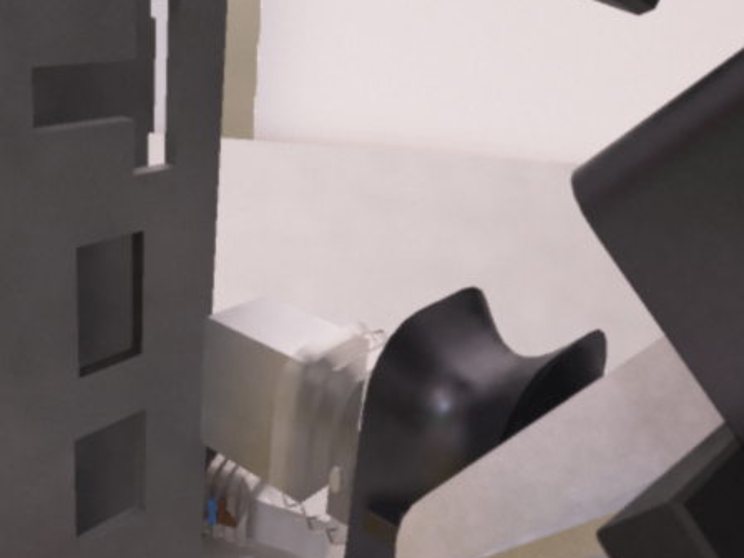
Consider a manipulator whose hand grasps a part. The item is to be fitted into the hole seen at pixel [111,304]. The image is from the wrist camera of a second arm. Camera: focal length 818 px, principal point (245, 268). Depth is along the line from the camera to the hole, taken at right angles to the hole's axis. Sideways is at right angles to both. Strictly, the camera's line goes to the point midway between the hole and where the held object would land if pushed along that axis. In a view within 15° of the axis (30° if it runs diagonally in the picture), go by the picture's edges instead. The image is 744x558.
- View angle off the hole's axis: 44 deg
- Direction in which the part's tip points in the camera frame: [-0.72, -0.30, 0.63]
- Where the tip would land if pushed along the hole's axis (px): (157, 328)
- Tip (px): (229, 366)
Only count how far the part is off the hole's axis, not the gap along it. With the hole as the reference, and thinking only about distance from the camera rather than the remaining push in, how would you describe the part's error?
Further from the camera than the target
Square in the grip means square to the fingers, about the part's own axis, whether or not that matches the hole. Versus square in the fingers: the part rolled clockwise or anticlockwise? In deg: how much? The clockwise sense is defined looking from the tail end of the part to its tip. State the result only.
Anticlockwise, 11 deg
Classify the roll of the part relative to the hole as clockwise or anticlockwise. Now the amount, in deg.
0 deg
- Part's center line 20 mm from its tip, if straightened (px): (309, 408)
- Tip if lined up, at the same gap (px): (185, 343)
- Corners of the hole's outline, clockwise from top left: (76, 247), (143, 230), (142, 353), (78, 378)
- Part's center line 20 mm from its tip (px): (309, 408)
